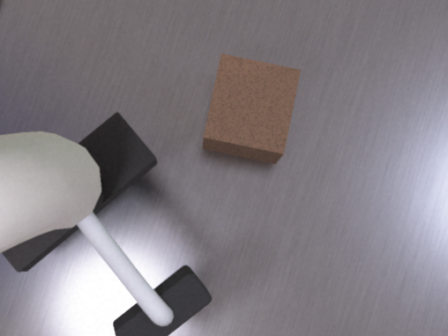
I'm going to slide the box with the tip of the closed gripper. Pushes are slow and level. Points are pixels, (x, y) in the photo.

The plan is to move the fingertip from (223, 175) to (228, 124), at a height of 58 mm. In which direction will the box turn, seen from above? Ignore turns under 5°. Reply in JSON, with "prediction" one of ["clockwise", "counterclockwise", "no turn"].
{"prediction": "clockwise"}
